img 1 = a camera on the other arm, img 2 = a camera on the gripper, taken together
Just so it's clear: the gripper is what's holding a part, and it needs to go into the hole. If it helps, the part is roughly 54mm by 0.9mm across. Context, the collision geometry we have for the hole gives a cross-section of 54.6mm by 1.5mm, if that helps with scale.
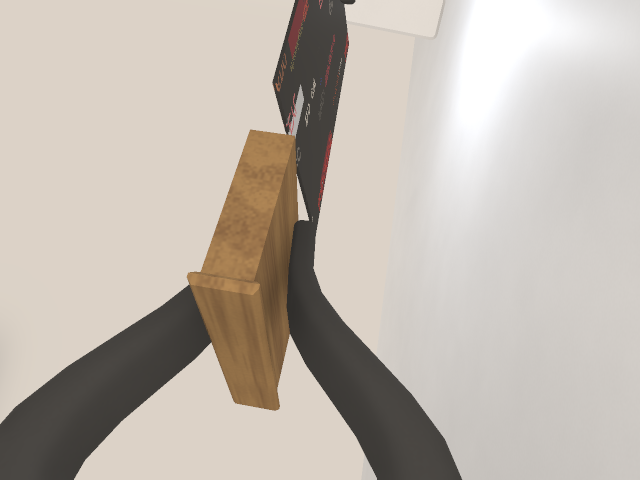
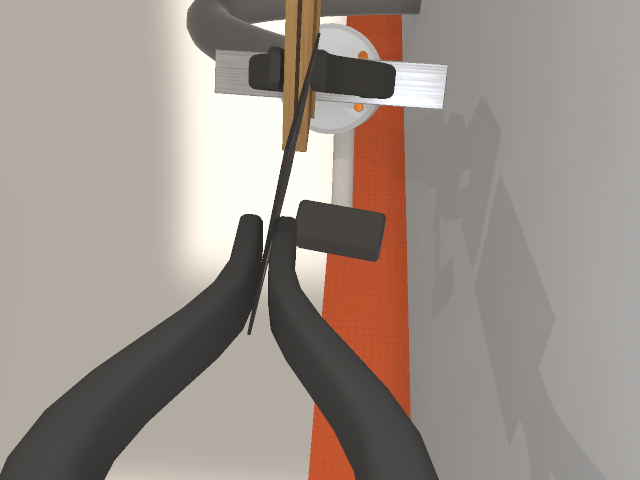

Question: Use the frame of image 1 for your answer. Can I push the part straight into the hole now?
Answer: Not yet. Tilt the part's rear end 2 deg to the right, pivoting on its tip. Roll it 9 deg anticlockwise, as seen from its rear end. Move the part 0.9 mm to the left and 10.7 mm away from the viewer. Then guide it straight in.
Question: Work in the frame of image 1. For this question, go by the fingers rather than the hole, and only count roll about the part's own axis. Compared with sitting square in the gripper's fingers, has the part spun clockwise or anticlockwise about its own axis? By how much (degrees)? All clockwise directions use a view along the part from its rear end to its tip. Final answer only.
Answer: 9 deg clockwise
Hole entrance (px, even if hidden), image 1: [280, 220]
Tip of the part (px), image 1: [297, 171]
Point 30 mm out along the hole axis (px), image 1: [303, 135]
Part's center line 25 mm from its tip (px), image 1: [312, 100]
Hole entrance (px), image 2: [297, 72]
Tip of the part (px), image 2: [303, 109]
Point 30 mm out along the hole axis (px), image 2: [290, 104]
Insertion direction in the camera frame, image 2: [0.04, -0.58, 0.81]
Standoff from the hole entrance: 8.0 mm
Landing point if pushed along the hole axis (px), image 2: [304, 100]
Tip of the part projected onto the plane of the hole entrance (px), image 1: [290, 196]
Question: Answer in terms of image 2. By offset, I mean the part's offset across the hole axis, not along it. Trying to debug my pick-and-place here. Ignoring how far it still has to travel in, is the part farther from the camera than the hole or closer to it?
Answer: Farther
